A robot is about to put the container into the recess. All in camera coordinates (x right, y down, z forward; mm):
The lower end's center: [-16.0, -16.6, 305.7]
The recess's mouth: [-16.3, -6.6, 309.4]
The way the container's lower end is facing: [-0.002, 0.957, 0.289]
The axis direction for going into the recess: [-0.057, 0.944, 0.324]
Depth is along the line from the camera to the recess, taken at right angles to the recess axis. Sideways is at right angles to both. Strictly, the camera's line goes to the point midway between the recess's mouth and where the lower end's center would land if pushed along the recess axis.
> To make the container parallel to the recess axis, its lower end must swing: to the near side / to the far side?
far side
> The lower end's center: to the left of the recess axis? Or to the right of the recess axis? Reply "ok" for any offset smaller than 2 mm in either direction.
ok
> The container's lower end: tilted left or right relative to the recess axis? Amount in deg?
3 degrees right
